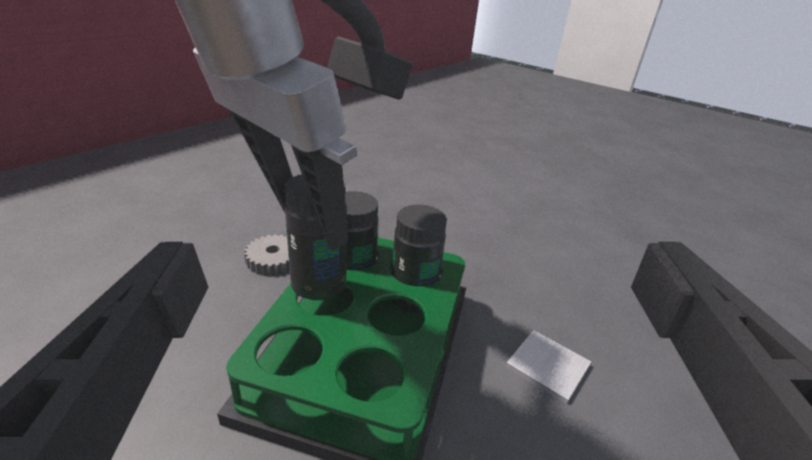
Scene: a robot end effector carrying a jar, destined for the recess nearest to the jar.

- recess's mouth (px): (325, 295)
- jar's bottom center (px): (318, 283)
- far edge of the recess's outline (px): (325, 277)
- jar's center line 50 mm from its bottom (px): (316, 224)
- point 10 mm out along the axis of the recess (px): (325, 284)
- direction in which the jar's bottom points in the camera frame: [-0.08, 0.84, 0.54]
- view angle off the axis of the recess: 49°
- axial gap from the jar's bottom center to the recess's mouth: 7.7 mm
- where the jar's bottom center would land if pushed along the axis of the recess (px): (319, 292)
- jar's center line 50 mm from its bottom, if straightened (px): (317, 224)
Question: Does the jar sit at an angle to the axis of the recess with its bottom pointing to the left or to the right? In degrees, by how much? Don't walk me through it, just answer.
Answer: 0°
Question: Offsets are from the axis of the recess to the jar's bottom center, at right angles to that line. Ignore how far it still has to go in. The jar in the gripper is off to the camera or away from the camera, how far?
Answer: Away from the camera, 3.5 mm.
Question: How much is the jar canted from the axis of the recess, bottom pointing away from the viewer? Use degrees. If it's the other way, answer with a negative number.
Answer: 0
